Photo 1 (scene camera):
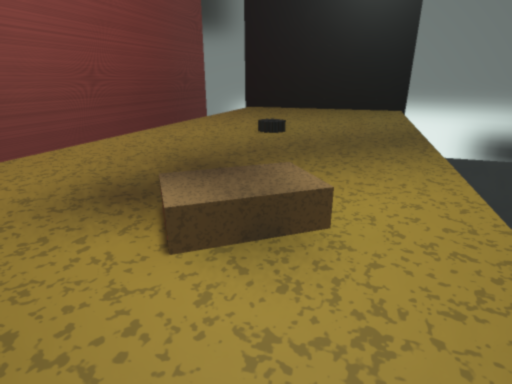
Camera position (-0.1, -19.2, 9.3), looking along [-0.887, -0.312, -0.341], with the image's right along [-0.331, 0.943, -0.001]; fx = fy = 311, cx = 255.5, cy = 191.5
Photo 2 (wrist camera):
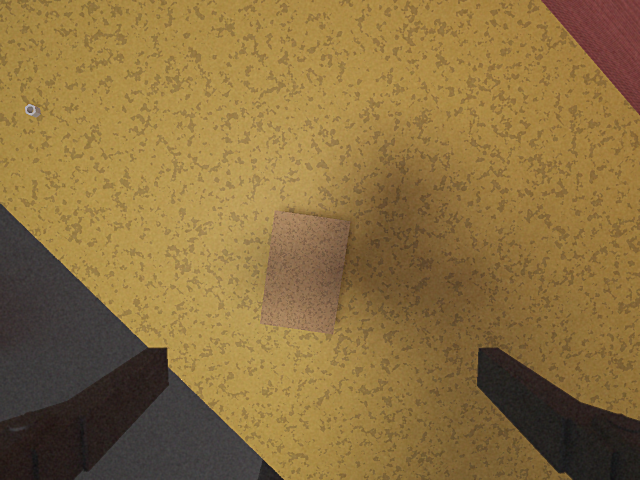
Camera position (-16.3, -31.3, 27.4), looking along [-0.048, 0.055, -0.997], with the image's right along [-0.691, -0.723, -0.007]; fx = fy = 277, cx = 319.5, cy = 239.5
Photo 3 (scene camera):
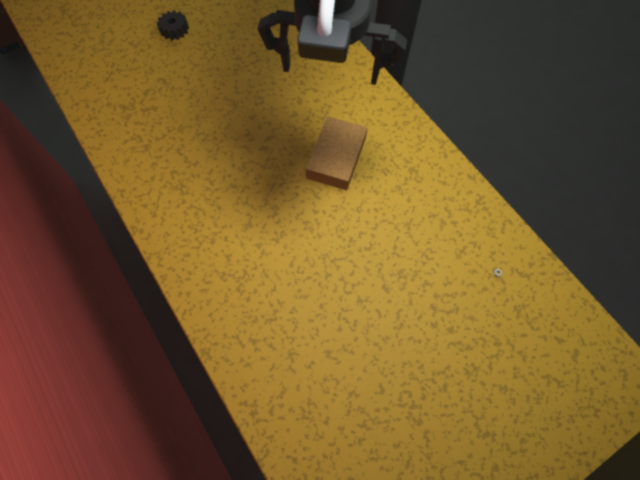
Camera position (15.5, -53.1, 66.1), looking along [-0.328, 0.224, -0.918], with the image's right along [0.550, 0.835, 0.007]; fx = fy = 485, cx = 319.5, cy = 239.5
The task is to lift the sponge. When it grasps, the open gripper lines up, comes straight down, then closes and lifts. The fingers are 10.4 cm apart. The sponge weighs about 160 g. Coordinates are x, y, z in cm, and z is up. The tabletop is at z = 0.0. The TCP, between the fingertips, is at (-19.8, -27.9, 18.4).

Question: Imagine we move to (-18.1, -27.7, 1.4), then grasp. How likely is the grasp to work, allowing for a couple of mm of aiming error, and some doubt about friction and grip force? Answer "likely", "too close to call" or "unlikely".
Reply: likely

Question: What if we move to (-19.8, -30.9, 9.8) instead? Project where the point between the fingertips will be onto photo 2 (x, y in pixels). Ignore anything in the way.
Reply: (356, 264)

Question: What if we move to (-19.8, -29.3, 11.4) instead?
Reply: (339, 287)

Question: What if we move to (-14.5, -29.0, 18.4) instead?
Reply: (232, 229)

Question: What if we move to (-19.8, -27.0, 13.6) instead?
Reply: (309, 328)

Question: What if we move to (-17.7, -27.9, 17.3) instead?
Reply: (282, 310)

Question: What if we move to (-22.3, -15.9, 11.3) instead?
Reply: (208, 462)
